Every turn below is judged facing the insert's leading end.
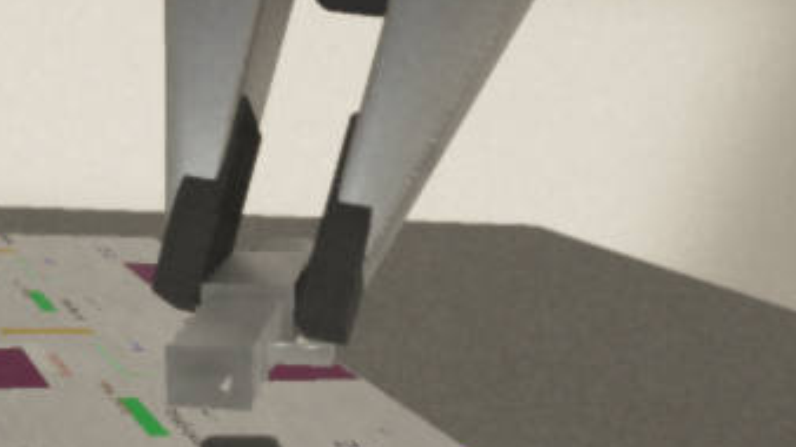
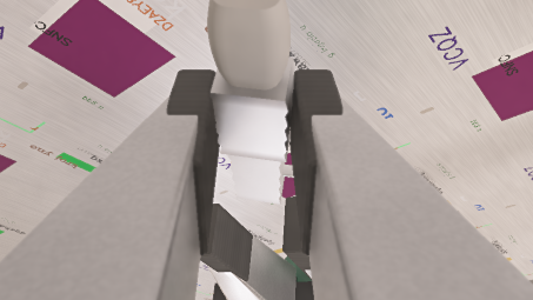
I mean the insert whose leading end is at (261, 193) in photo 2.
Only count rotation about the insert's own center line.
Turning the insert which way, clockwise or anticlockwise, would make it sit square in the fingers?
Clockwise
